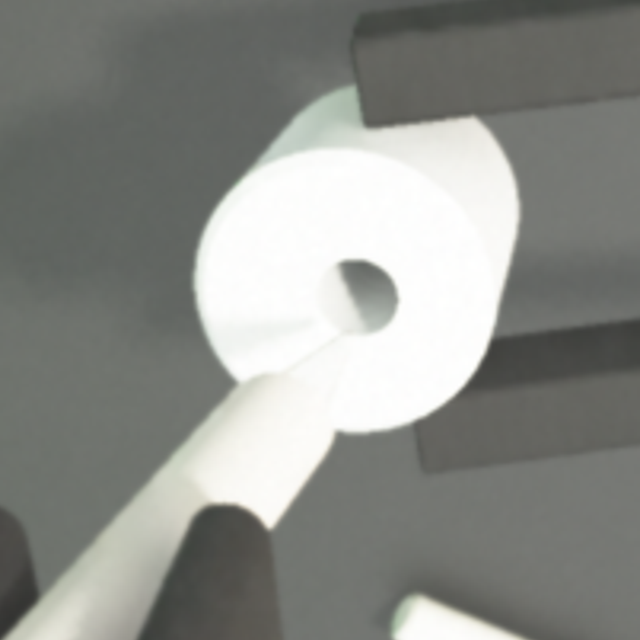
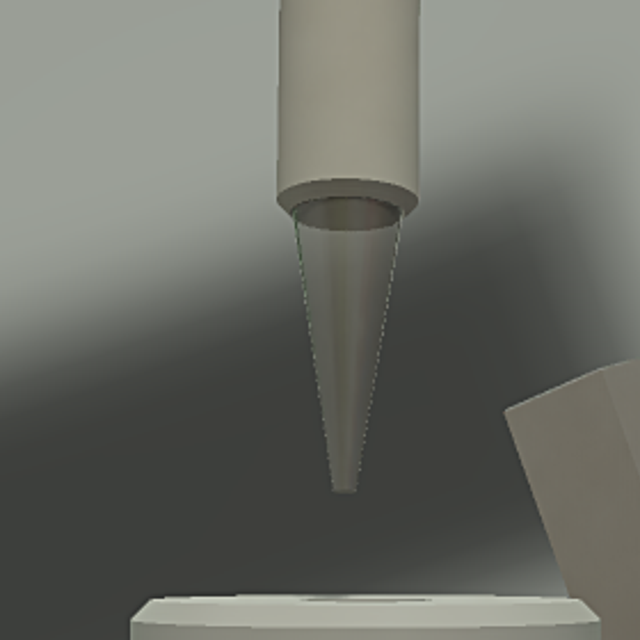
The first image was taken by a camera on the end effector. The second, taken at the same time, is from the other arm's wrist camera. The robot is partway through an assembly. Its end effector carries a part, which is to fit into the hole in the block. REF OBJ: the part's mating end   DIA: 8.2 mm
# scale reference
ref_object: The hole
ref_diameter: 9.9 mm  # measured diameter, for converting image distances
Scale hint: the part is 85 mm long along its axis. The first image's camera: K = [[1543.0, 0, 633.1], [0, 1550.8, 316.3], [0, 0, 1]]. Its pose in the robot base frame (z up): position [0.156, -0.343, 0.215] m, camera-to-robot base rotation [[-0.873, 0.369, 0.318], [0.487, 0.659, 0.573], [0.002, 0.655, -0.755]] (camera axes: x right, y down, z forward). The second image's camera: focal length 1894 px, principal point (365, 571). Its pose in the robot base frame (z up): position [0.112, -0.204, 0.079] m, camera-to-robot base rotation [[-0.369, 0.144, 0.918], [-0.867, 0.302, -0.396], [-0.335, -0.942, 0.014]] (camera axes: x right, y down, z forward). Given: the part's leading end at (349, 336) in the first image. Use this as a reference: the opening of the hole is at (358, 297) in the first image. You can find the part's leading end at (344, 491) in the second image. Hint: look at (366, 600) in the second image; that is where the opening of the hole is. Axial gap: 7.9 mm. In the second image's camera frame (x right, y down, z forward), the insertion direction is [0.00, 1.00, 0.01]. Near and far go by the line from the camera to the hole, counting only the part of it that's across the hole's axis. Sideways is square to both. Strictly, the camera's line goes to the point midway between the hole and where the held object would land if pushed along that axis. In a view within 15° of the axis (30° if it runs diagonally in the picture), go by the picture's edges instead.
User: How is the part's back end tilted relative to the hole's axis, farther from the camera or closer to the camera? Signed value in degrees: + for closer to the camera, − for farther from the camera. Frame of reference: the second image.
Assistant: -7.3
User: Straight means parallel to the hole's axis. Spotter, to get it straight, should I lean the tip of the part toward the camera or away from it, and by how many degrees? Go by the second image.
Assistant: Away from the camera, 7.3°
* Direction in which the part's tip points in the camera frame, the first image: [0.14, -0.36, 0.92]
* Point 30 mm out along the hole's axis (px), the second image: (366, 190)
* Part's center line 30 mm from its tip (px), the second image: (348, 96)
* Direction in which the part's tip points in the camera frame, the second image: [-0.01, 0.99, -0.12]
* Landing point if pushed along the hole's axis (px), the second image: (344, 600)
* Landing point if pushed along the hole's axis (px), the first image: (361, 310)
